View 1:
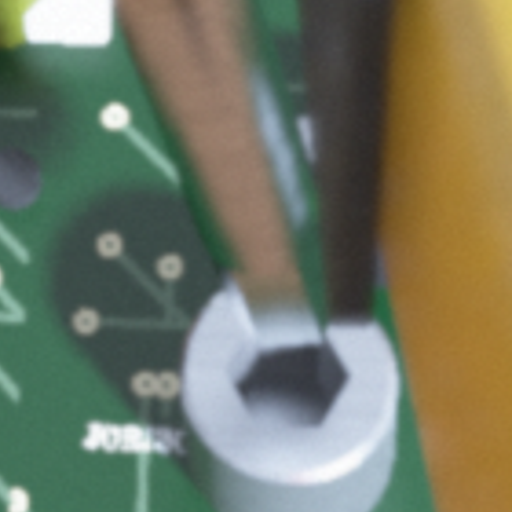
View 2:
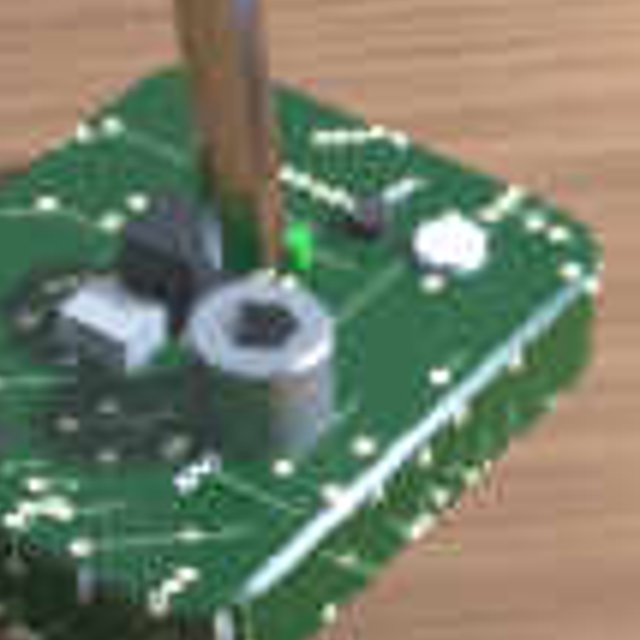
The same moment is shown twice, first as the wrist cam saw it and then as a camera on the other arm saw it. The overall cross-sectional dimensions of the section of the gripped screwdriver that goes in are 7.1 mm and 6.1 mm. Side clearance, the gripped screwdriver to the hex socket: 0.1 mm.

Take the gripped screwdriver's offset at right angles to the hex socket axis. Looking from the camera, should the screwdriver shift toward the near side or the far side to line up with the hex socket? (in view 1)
Near side

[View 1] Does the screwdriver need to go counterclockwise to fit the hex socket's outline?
No

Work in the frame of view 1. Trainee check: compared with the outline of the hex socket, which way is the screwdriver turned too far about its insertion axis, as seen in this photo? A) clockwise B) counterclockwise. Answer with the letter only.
B

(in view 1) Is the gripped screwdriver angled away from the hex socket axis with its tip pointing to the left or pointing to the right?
right
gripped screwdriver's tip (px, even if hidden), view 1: [288, 295]
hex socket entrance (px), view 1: [287, 373]
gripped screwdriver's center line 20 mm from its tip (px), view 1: [229, 125]
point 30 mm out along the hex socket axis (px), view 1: [286, 121]
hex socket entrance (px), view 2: [259, 325]
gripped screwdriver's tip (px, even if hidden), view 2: [246, 250]
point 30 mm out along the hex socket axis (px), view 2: [260, 22]
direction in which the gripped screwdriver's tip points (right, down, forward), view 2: [0.04, 0.55, 0.83]
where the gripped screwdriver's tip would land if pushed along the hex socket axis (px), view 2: [246, 318]
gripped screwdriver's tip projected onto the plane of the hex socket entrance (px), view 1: [288, 349]

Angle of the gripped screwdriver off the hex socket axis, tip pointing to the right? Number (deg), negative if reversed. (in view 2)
5

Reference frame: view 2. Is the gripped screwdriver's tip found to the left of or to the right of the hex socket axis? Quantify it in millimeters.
1.1 mm left

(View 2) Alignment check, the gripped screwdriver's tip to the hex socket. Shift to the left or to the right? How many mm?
1.1 mm right

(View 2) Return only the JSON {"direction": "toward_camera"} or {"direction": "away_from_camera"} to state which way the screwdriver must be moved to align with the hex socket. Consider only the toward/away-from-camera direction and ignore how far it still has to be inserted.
{"direction": "toward_camera"}

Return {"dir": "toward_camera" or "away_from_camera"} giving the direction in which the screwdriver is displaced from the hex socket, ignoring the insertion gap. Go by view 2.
{"dir": "away_from_camera"}
